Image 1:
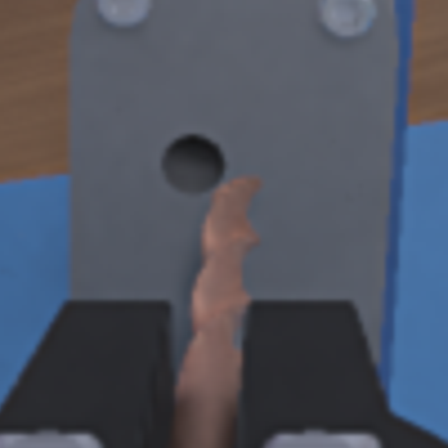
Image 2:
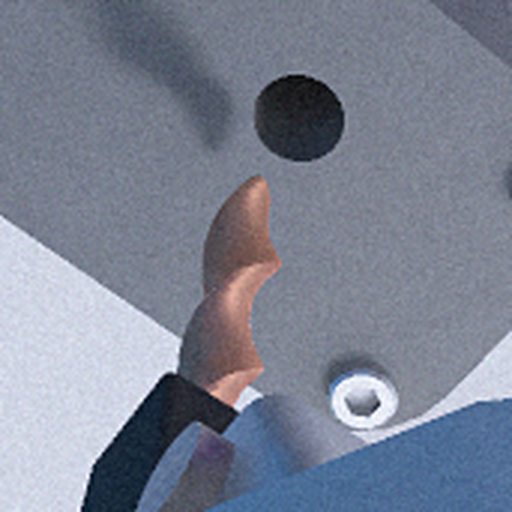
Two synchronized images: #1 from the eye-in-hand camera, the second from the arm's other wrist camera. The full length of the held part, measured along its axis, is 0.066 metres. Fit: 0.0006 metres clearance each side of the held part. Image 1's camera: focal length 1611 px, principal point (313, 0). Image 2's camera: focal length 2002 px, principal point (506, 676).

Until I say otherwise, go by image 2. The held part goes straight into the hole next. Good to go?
Not yet. Shift the held part 2.2 mm to the right and 4.5 mm nearer to the camera. Then guide it straight in.
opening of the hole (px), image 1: (193, 164)
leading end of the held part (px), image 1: (237, 190)
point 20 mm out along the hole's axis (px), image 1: (172, 245)
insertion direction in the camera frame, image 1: [0.02, -0.27, 0.96]
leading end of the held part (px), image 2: (252, 209)
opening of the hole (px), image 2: (298, 118)
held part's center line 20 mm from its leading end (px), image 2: (222, 355)
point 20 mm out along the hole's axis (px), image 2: (279, 246)
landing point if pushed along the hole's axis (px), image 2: (259, 169)
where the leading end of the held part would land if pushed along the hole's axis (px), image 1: (241, 166)
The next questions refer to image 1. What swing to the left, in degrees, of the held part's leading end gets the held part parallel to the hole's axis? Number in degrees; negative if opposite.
-1
